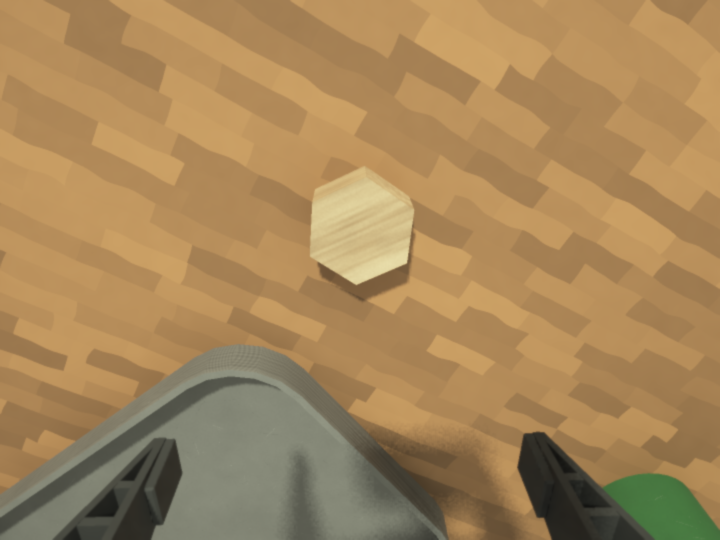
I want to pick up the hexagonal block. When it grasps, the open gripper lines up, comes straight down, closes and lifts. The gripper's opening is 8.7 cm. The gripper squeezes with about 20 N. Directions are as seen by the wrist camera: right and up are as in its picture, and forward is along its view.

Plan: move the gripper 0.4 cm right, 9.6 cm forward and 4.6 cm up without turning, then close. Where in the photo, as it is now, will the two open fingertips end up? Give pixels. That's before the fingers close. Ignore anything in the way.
[266, 271] and [458, 270]

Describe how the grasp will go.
It slips out as the fingers close.
